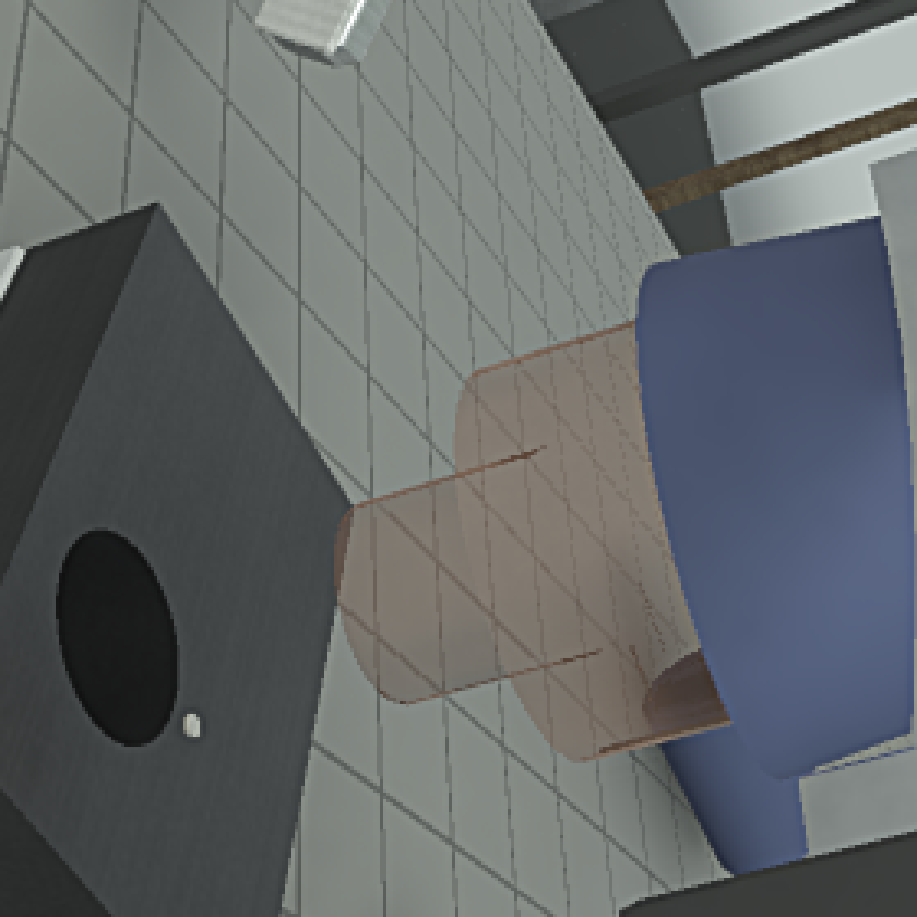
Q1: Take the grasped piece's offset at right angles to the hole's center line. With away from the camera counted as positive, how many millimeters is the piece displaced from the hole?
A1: 4.5 mm
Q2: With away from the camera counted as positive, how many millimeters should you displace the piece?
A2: -4.5 mm
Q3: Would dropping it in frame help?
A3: No
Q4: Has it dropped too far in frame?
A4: Yes
